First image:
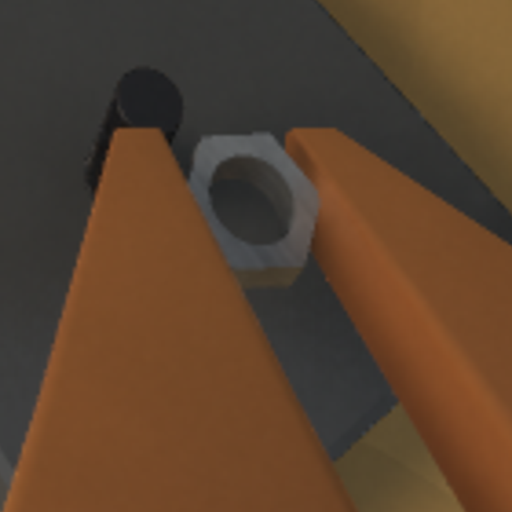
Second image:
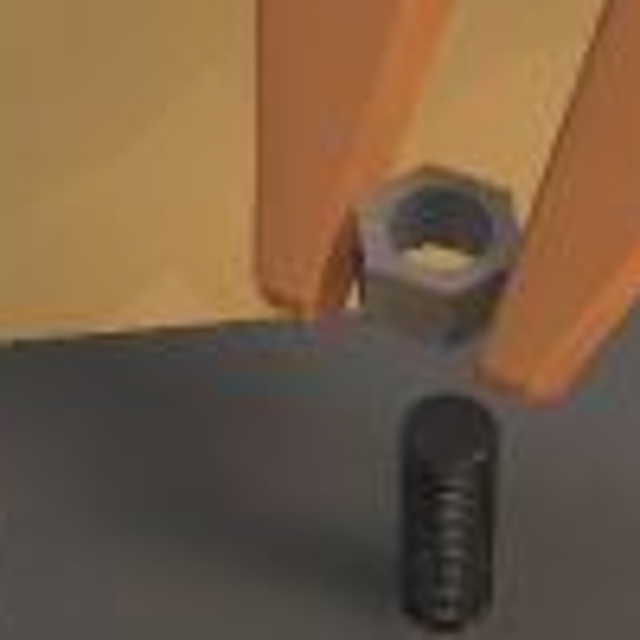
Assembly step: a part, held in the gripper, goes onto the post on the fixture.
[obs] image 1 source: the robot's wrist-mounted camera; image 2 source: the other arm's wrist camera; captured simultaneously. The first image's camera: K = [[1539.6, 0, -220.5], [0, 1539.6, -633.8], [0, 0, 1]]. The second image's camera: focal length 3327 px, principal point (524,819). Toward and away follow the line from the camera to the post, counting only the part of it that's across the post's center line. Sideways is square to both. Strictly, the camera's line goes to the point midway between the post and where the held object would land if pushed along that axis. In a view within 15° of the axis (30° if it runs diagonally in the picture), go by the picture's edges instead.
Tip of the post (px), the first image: (150,100)
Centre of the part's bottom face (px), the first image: (238,222)
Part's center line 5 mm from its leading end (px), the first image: (251,199)
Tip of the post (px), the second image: (449,427)
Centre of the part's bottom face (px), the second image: (434,286)
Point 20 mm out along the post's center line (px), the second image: (455,189)
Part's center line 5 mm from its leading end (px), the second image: (439,228)
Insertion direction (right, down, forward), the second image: [-0.03, 0.55, 0.83]
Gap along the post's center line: 0.04 cm
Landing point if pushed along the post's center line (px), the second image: (434,290)
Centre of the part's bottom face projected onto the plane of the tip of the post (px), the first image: (237,223)

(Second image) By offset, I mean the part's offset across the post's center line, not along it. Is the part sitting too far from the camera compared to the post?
Yes

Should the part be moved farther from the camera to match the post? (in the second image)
No
